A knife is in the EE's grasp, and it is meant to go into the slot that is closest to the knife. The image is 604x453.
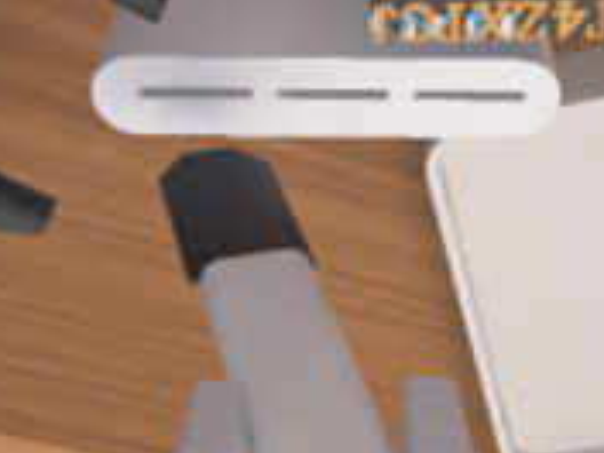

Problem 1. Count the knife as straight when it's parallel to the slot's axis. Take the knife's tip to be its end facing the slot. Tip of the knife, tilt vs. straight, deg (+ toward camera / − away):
-11.7°
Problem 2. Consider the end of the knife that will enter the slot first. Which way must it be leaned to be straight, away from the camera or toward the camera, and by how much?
Toward the camera, 11.7°
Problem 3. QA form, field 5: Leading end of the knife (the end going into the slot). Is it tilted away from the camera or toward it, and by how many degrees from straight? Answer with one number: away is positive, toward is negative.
11.7°
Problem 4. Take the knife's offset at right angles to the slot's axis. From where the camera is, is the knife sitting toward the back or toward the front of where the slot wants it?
back
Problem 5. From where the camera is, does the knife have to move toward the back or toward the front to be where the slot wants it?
front
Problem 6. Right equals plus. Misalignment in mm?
3.6 mm
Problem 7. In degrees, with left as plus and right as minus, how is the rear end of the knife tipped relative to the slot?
-13.9°
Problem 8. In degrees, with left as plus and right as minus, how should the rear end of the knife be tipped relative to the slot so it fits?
+13.9°
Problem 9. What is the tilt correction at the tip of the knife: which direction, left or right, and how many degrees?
Right, 13.9°
